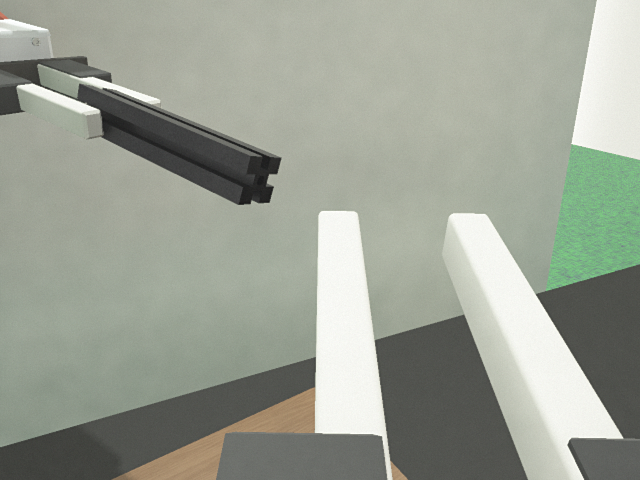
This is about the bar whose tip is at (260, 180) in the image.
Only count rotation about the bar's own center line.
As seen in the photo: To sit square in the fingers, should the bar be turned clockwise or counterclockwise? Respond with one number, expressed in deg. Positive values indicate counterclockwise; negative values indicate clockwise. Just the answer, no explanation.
16

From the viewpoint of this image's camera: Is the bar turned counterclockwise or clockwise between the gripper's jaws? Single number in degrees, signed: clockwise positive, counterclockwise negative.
16

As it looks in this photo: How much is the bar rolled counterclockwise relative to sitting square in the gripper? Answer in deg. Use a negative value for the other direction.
-16

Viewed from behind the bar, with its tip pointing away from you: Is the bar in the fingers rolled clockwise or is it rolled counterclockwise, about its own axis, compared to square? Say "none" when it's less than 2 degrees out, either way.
counterclockwise
